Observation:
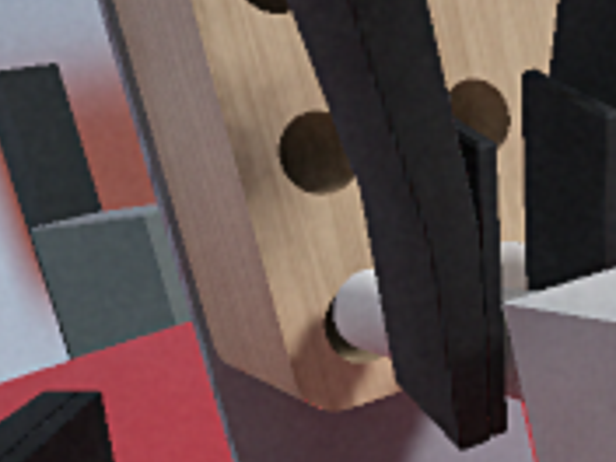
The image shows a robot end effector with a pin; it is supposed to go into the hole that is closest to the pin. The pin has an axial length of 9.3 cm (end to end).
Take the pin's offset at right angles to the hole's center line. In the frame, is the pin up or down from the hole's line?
It's up from the line in the frame.

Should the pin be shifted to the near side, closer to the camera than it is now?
No

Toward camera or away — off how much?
2.0 mm toward the camera.
